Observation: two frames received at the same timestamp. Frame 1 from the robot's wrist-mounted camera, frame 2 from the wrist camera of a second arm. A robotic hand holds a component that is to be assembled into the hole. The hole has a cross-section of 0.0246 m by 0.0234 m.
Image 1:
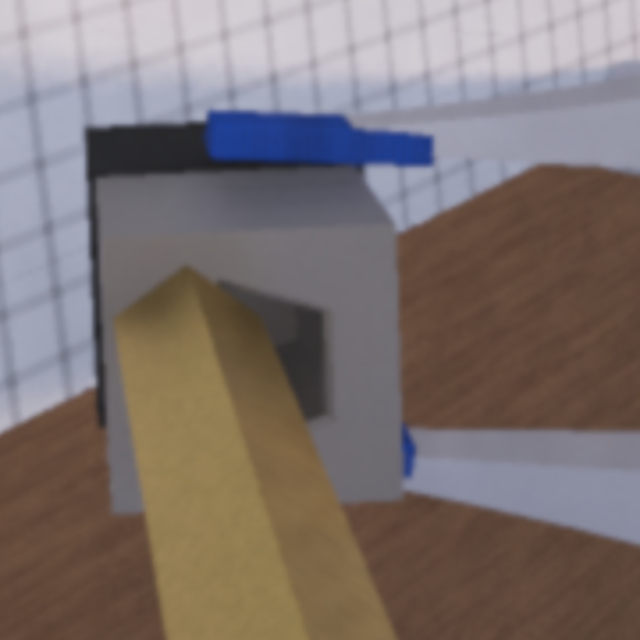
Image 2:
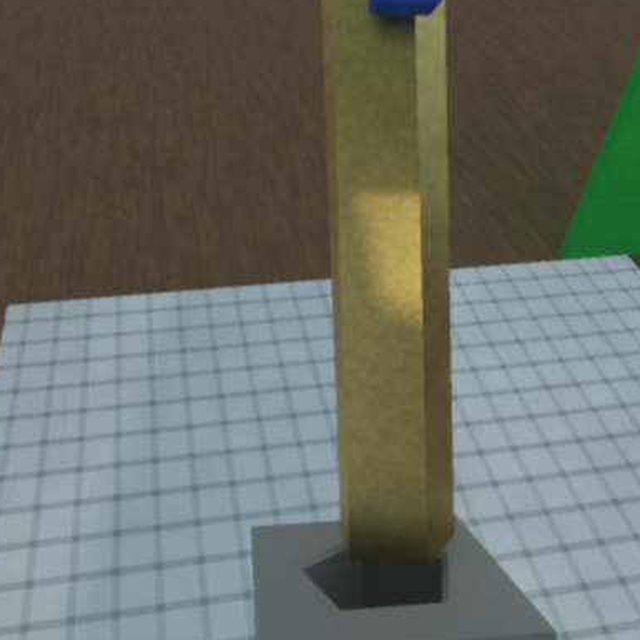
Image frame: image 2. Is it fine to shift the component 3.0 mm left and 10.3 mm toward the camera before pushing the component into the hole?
Not yet. Roll the component 20 deg counterclockwise, as seen from its tail end. Then make that move, and push it straight in.
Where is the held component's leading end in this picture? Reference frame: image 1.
[186, 339]
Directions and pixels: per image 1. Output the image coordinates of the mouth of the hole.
[253, 369]
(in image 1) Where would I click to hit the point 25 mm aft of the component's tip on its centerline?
[210, 423]
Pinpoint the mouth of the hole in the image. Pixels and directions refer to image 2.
[377, 570]
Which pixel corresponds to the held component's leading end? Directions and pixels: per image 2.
[394, 538]
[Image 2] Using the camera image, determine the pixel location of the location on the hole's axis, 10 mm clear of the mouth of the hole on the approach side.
[375, 511]
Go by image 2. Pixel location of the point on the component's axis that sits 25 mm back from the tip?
[390, 403]
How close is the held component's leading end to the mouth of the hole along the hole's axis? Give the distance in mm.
0.8 mm
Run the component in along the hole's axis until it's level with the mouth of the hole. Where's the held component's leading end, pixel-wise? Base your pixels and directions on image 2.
[394, 543]
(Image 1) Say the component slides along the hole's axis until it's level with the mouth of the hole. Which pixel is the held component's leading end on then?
[185, 337]
